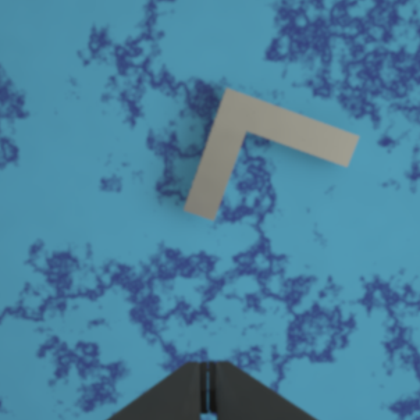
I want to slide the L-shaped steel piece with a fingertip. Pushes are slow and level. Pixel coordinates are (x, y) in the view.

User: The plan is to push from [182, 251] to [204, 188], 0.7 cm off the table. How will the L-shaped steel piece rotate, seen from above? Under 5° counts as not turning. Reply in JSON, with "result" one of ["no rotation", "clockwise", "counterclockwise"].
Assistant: {"result": "clockwise"}
